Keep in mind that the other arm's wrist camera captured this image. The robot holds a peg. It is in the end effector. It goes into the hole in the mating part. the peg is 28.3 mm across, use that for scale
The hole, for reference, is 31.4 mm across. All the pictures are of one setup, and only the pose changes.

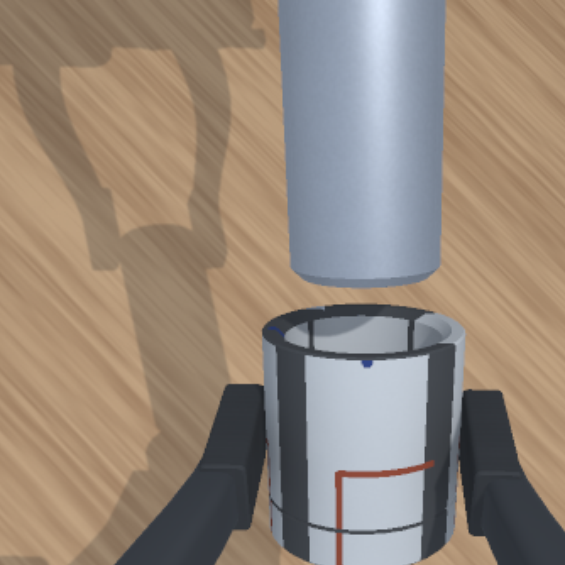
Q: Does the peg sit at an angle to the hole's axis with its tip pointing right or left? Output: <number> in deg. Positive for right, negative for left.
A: 1
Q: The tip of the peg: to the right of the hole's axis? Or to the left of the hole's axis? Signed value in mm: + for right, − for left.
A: 0.3
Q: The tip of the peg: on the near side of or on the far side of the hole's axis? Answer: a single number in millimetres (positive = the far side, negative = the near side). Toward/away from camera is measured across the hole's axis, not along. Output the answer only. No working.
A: -2.8
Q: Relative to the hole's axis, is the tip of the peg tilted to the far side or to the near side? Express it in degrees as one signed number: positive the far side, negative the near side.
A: -1
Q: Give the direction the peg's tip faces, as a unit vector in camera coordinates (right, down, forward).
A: [0.01, 0.94, 0.34]
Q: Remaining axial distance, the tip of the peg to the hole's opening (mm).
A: 11.0 mm

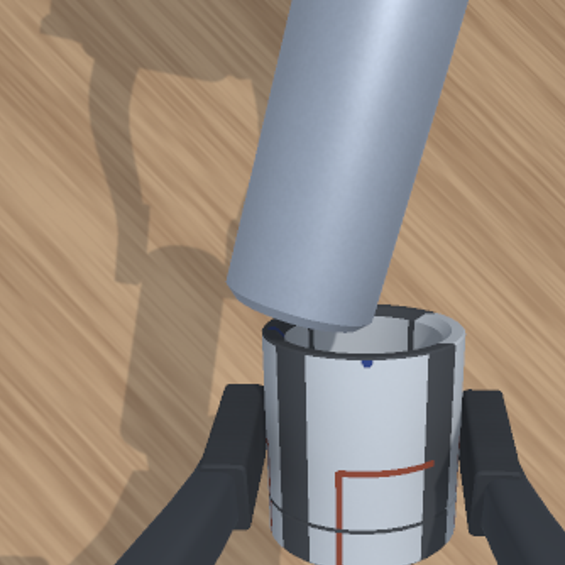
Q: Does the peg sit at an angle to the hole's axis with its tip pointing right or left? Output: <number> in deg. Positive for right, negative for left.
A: -16
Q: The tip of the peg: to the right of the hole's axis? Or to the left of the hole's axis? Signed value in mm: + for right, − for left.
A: -12.7
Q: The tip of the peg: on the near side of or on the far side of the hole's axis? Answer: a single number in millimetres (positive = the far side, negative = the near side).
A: -5.4
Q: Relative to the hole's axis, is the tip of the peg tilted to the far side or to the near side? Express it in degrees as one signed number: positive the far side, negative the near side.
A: -2
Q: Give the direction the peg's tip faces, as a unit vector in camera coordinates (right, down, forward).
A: [-0.28, 0.91, 0.31]
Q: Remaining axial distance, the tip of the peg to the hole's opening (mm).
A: 5.0 mm

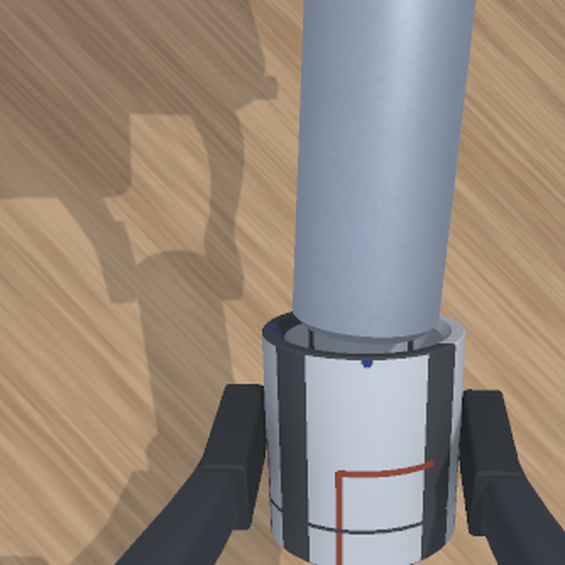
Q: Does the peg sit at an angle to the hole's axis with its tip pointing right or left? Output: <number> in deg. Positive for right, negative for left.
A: -4
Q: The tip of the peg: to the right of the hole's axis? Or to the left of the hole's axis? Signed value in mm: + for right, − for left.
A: 0.3
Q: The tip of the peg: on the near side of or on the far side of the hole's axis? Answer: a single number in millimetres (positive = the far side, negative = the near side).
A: -2.9
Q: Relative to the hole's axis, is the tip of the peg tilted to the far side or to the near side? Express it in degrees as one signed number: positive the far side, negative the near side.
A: 2
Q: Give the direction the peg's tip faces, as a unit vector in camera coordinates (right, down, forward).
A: [-0.07, 0.91, 0.40]
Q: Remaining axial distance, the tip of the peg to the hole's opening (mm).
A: 1.6 mm

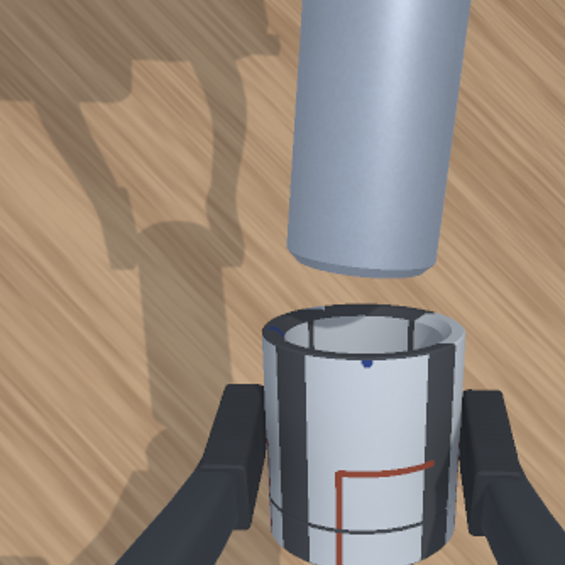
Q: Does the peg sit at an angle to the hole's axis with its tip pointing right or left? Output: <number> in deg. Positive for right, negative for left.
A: -5
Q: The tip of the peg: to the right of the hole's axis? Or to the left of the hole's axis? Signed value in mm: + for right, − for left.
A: -0.7
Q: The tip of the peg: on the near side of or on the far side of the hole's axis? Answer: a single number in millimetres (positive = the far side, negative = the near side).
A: -2.0
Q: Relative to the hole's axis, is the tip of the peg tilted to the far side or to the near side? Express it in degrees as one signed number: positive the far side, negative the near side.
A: 0
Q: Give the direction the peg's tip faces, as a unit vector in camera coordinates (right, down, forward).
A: [-0.10, 0.93, 0.36]
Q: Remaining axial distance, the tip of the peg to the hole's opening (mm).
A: 13.0 mm

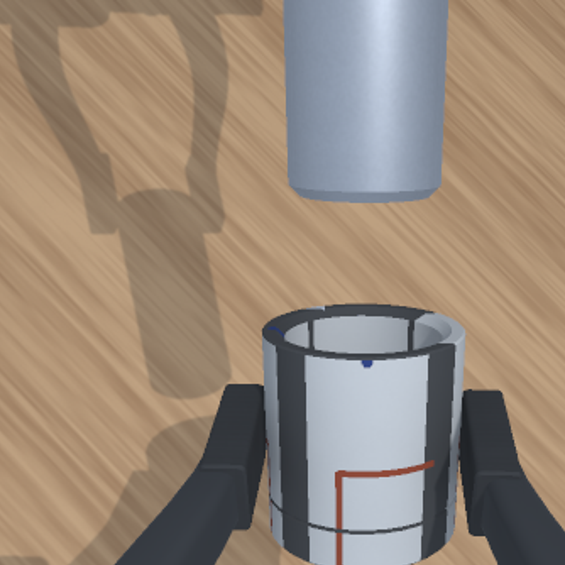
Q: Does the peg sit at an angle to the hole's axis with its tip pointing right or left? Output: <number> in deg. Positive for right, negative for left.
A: 0
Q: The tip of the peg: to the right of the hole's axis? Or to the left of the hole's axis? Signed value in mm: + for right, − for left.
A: 0.0
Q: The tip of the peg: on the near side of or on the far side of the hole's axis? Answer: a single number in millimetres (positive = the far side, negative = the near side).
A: 0.0
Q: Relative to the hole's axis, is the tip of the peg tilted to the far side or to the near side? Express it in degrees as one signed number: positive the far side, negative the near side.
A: 0
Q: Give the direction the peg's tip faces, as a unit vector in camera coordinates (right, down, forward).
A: [-0.01, 0.93, 0.36]
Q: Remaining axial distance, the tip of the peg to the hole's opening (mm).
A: 25.4 mm

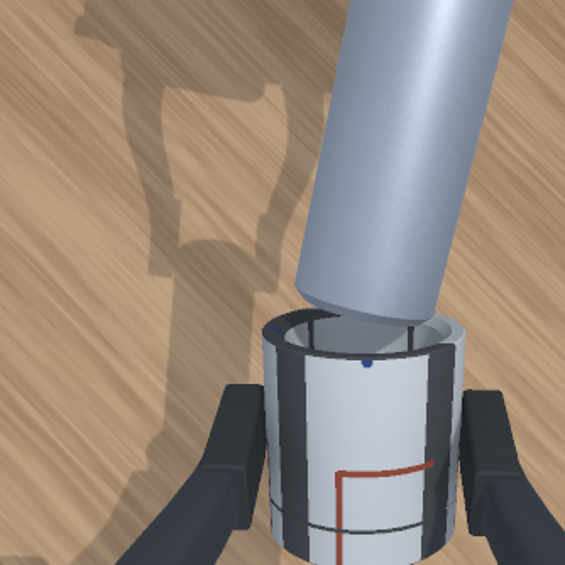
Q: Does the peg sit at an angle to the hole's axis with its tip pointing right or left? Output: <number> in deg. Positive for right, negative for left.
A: -12
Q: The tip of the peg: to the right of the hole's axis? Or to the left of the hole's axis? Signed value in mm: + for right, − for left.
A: -0.3
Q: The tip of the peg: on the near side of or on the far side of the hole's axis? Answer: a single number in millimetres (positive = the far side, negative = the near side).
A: 2.2
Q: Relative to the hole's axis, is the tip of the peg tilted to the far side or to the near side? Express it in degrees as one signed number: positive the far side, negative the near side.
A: -4
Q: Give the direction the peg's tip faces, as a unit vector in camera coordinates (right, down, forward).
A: [-0.22, 0.93, 0.29]
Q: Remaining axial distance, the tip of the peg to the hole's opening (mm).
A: 3.2 mm

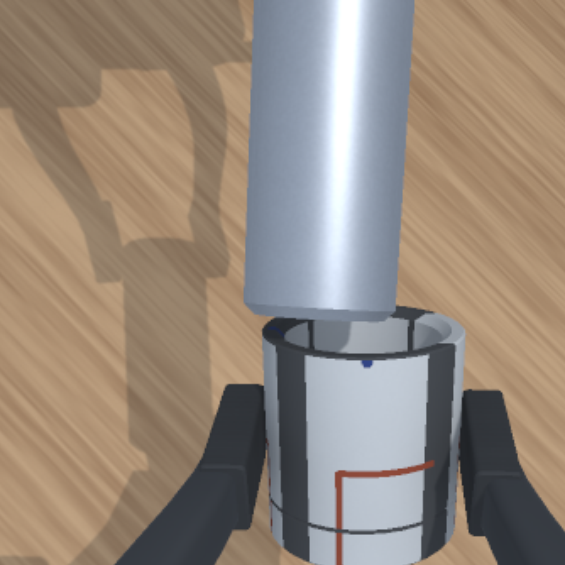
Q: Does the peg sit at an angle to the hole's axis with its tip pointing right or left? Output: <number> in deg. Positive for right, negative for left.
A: -3
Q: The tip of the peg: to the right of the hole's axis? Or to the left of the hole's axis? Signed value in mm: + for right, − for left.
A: -8.5
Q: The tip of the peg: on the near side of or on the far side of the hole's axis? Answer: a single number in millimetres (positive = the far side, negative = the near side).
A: -7.7
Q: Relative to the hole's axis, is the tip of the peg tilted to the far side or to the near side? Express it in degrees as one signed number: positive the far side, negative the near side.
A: -13
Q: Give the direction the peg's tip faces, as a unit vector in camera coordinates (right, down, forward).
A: [-0.06, 0.99, 0.14]
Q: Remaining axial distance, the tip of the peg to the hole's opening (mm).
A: 4.0 mm

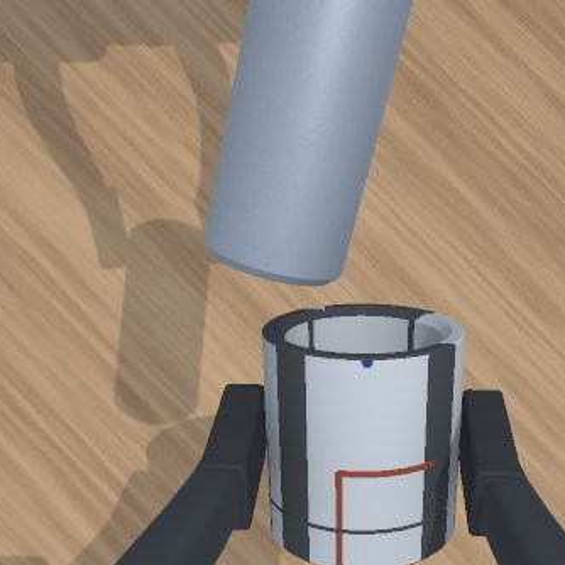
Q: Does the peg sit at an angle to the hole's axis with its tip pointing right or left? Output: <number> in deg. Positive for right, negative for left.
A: -15
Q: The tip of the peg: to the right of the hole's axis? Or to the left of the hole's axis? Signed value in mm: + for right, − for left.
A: -18.1
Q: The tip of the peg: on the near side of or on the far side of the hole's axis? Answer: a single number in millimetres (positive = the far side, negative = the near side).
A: 8.6
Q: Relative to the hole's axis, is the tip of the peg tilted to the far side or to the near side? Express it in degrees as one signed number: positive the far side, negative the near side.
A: 2
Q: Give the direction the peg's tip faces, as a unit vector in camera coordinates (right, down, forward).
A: [-0.26, 0.89, 0.37]
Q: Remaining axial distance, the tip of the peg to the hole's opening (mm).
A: 10.7 mm
